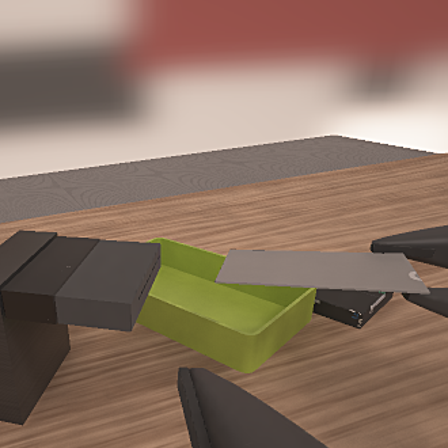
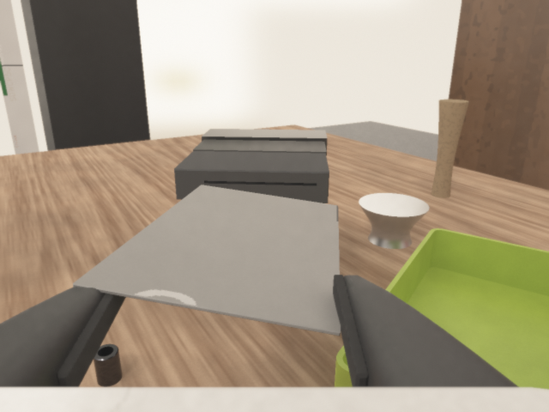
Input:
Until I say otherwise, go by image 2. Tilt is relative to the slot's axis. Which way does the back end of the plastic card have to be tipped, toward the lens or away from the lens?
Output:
Away from the lens

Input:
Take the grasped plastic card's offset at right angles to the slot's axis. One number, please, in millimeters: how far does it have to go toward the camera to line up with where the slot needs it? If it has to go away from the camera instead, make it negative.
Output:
-8.6 mm

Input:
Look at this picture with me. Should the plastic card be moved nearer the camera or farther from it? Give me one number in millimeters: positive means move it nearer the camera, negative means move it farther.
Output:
-8.6 mm

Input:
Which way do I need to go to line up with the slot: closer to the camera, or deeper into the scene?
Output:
Deeper into the scene.

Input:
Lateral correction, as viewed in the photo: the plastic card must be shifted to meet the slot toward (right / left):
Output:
Left

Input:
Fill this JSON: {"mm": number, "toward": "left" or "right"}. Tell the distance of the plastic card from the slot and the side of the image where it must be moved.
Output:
{"mm": 4.9, "toward": "left"}

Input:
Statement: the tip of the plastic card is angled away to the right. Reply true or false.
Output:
true

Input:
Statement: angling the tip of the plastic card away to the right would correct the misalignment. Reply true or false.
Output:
false

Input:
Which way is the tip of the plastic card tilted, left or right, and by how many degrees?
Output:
Right, 5 degrees

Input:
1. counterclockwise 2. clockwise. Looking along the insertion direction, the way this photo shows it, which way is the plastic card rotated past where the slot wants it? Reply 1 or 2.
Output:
2

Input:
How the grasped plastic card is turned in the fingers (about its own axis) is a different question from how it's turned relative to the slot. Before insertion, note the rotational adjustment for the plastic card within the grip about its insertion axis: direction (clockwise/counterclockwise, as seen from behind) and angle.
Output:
Counterclockwise, 7°

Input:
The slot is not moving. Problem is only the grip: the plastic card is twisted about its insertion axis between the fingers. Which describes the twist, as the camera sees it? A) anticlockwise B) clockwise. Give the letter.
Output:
B
